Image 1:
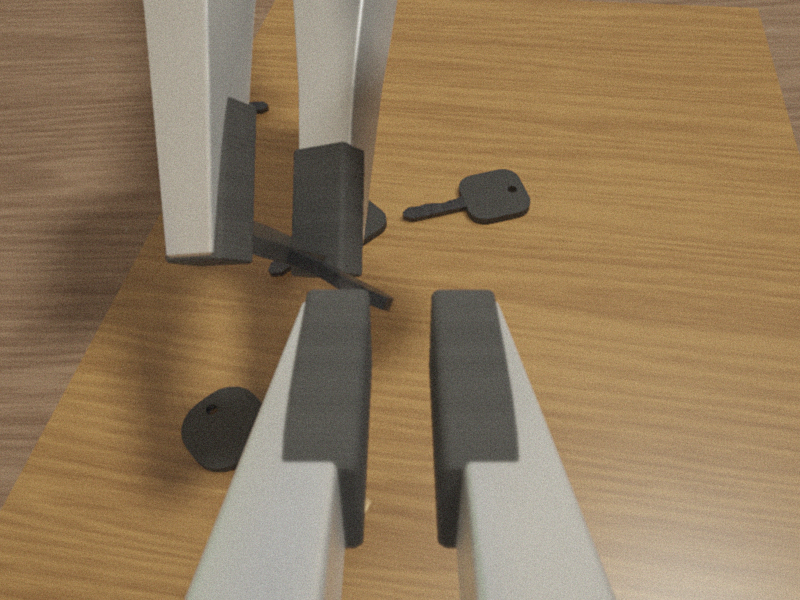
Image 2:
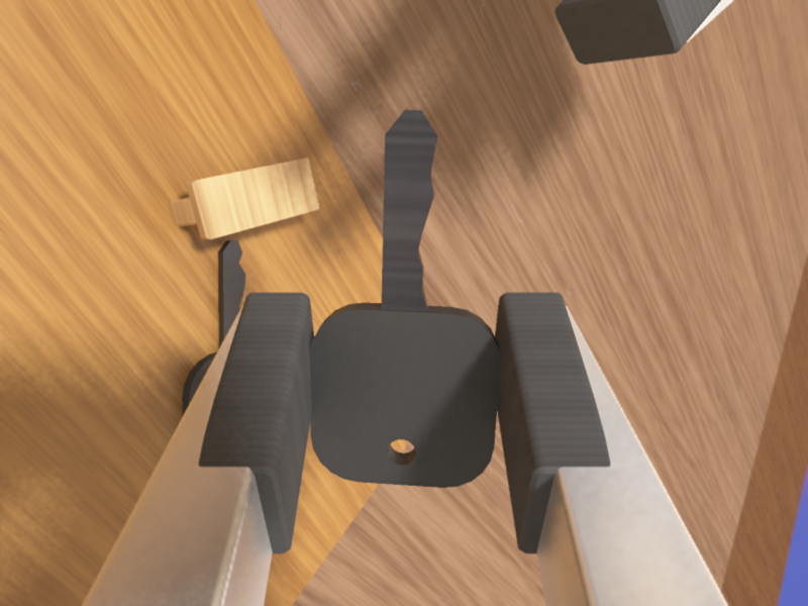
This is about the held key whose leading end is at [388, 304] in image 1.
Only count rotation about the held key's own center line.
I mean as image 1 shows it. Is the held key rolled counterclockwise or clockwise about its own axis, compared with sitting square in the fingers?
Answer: clockwise

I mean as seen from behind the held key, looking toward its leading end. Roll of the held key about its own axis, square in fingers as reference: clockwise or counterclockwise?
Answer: counterclockwise

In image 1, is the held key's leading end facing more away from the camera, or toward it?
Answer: toward
